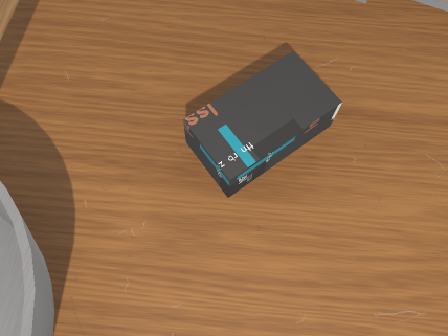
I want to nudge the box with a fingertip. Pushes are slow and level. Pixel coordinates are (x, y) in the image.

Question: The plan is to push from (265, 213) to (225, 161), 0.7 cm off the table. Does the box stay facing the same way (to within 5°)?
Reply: No.
